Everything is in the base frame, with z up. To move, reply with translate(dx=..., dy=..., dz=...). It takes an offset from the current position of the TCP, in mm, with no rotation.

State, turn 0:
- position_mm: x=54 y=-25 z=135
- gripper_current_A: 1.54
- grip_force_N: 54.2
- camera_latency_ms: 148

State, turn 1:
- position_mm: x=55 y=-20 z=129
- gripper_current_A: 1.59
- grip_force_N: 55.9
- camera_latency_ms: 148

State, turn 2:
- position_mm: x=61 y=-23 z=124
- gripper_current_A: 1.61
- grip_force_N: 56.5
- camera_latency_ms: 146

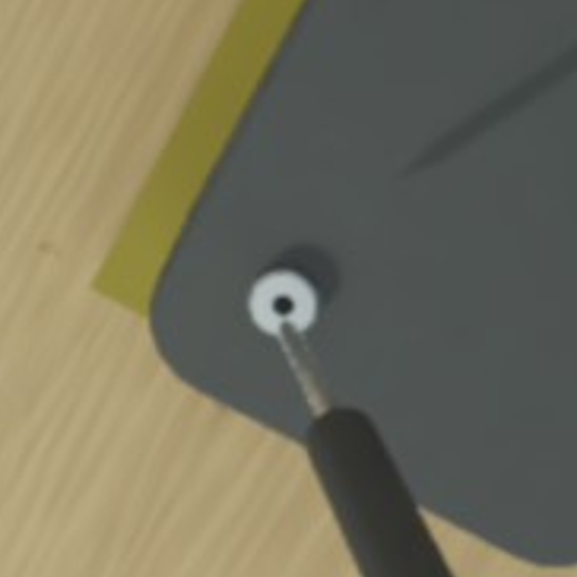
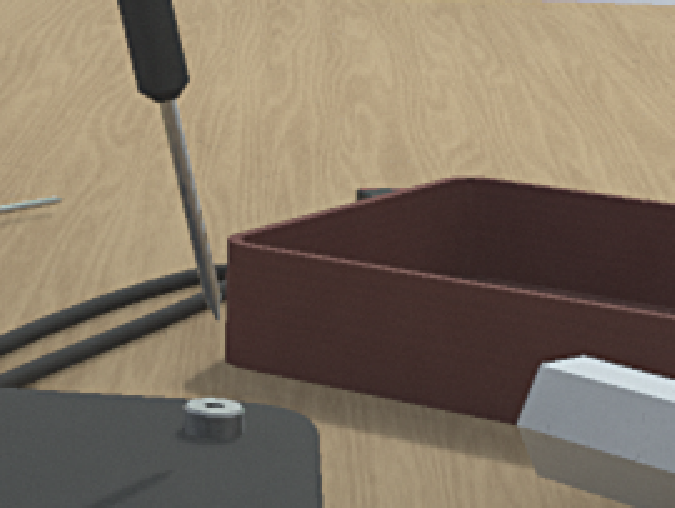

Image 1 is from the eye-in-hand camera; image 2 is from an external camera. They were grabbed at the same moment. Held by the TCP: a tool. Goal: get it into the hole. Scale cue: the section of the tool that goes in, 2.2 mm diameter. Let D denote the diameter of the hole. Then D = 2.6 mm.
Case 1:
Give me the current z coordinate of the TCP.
124
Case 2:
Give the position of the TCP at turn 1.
x=55 y=-20 z=129
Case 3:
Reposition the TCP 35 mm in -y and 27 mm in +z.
translate(dx=0, dy=-35, dz=27)
